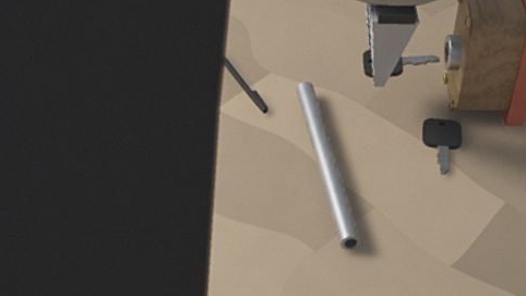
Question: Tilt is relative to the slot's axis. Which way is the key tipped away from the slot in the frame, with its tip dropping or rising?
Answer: rising
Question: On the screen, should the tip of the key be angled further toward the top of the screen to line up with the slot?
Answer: No
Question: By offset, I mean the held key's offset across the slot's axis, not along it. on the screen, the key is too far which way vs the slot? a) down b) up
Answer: a
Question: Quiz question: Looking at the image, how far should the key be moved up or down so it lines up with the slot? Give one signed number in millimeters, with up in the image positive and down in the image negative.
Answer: +4 mm
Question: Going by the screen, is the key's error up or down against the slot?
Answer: The error is down on the screen.
